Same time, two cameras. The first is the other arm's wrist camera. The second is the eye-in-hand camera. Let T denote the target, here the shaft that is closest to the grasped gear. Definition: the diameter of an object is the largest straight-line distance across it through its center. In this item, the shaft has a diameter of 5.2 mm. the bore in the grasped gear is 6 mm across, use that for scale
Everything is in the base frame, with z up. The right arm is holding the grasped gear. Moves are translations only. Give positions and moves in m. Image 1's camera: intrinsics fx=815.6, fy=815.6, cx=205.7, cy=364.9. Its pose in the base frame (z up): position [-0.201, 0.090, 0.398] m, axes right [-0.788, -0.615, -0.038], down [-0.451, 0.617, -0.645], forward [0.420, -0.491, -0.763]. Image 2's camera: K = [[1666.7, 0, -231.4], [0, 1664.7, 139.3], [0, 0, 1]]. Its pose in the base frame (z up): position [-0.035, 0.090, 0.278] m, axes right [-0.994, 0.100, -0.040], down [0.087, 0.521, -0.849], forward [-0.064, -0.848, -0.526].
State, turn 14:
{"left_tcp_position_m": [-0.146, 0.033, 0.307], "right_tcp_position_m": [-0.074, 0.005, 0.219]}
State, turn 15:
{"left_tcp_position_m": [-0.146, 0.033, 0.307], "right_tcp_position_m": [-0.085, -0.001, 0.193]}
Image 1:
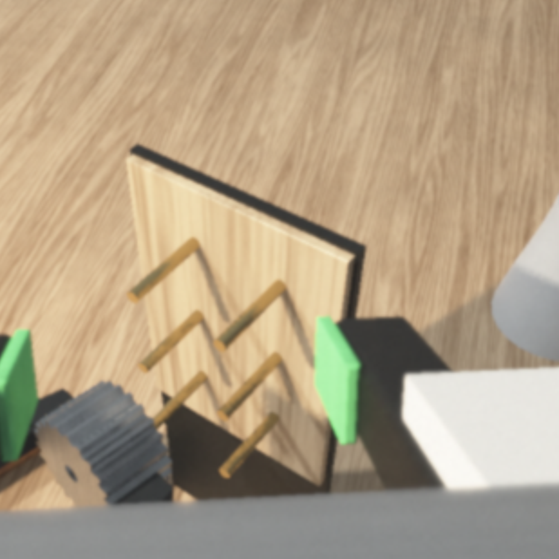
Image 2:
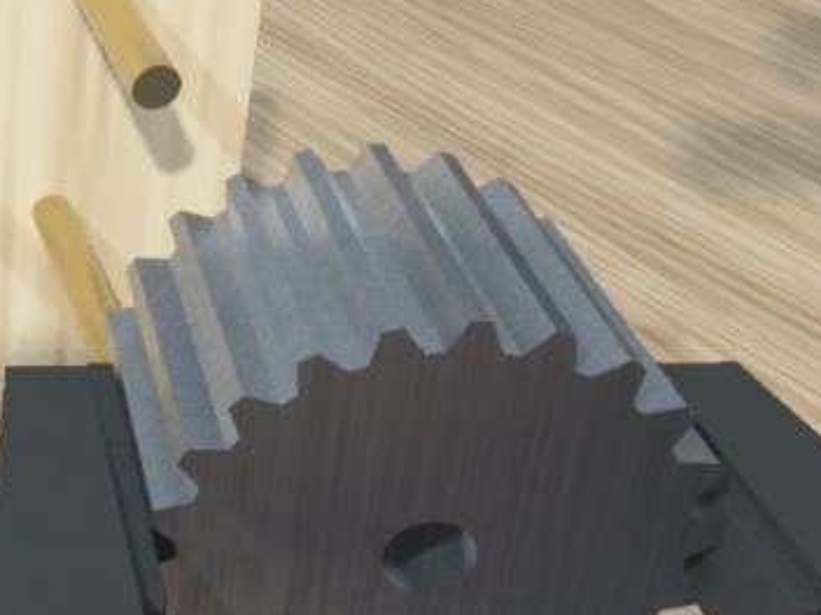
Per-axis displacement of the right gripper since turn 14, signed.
[-0.011, -0.006, -0.026]

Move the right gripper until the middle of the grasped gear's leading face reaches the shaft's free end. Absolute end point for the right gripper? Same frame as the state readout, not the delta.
[-0.084, -0.046, 0.191]
